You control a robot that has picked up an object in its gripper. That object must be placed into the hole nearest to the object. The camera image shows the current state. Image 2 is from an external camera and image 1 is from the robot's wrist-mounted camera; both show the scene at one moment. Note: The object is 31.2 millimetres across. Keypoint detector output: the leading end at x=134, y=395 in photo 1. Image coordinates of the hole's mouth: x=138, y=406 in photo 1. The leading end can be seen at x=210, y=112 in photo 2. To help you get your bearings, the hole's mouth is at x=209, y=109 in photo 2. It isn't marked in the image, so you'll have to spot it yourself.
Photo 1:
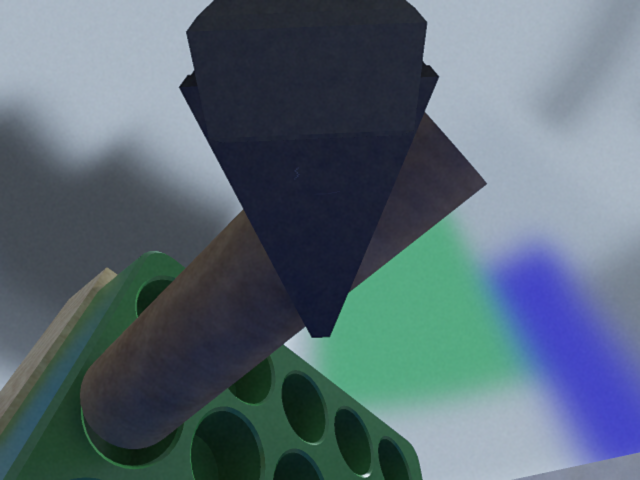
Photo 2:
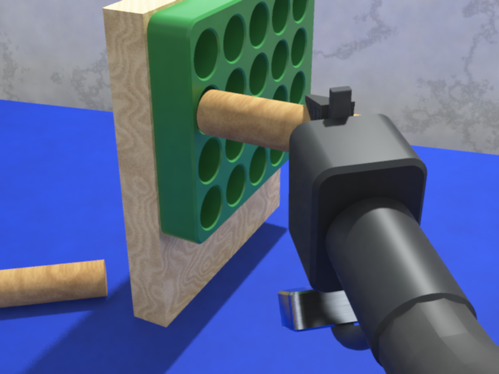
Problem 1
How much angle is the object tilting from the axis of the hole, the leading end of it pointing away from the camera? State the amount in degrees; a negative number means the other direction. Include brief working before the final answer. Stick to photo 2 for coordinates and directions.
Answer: If it were straight, the object would be seen about 62° from end-on
It's seen about 55° from end-on
Its tail end leans 62 - 55 = 7° towards the camera, so its leading end points away from the camera
Answer: +7
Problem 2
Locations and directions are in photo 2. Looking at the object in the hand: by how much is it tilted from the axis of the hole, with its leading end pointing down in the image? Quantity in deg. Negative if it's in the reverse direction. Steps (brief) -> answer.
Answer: Leading end at x=210, y=112
50 mm back along its center line: x=272, y=124
If it were straight, that would be at x=276, y=125
The difference has a component of 0.4 px up in the image
At about 1.54 px/mm, that's 0.4 / 1.54 = 0.3 mm
Its tail end leans asin(0.3 / 50) = 0° that way
Answer: 0
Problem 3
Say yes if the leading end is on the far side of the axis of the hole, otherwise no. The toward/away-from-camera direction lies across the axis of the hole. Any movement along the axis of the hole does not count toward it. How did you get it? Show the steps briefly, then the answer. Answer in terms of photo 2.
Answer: Photo 2: leading end at x=210, y=112, hole at x=209, y=109
Photo 1: leading end at x=134, y=395, hole at x=138, y=406
Let g be the gap along the axis, d the offset away from photo 2's camera, and s the offset downward in photo 2
s ≈ 1.6 mm
In photo 2 it looks 1.4 mm out along the axis: 0.88 g + 0.47 d = 1.4
In photo 1 it looks -3.5 mm across the axis (down is positive): 0.98 d + 0.18 s = -3.5
Solving: g = 3.7 mm, d = -3.9 mm
Answer: no
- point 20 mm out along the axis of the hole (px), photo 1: x=180, y=381
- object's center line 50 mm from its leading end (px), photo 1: x=236, y=303
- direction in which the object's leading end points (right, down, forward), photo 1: [-0.70, 0.62, 0.36]
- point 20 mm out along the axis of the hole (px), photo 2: x=234, y=114
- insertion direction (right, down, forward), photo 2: [-0.89, -0.22, 0.40]
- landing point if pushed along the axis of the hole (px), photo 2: x=206, y=111
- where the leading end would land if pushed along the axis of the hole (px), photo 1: x=127, y=399
